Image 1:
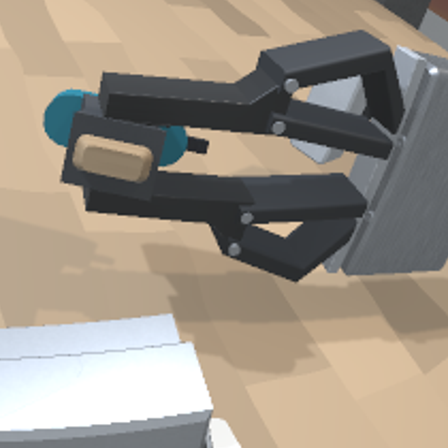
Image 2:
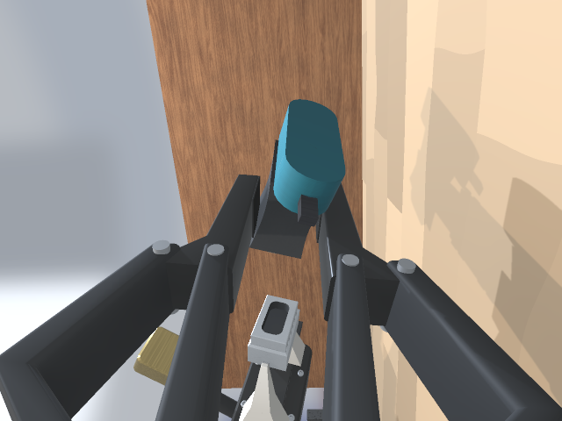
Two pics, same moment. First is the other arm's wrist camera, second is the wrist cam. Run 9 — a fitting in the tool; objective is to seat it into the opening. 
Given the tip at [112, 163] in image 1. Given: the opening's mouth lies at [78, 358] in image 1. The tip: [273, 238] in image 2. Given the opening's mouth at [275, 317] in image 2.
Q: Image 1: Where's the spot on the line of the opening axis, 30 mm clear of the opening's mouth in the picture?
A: [67, 257]

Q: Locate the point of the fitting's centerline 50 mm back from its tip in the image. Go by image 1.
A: [115, 127]

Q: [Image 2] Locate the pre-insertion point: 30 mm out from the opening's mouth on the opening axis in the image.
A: [278, 280]

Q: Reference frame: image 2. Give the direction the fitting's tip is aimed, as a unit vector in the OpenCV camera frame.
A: [-0.27, 0.70, 0.66]

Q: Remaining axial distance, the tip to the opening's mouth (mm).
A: 70 mm

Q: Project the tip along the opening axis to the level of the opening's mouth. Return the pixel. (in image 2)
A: [269, 337]

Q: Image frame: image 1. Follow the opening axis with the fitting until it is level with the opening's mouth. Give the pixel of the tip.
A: [160, 350]

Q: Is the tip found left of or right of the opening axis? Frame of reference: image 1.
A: right

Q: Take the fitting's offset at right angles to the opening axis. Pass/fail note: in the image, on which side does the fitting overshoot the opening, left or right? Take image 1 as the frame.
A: Right

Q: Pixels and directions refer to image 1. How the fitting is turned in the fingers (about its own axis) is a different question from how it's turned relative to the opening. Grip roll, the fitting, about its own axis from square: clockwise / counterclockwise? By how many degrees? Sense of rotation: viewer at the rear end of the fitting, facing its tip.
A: counterclockwise, 1°

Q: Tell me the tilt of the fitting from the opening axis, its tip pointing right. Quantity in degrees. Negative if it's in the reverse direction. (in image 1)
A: -7

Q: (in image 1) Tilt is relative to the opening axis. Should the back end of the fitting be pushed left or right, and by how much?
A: Left, 7°

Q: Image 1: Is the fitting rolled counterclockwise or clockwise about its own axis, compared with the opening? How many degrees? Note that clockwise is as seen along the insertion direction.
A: counterclockwise, 13°

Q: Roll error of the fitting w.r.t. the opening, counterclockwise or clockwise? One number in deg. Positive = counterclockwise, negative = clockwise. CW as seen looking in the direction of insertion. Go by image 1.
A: 13

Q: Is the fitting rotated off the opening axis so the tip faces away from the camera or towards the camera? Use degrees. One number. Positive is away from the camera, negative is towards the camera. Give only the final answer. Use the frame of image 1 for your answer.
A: -16

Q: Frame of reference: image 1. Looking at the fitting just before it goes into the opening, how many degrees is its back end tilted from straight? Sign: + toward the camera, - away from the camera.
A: -16°
